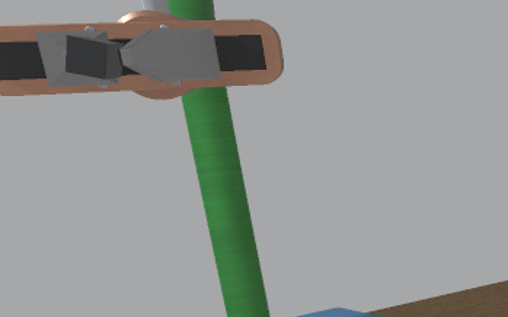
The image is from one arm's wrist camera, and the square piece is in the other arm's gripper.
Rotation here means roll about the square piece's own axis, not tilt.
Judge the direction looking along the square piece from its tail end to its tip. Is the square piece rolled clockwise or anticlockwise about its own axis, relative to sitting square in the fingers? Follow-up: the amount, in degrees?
anticlockwise, 15°
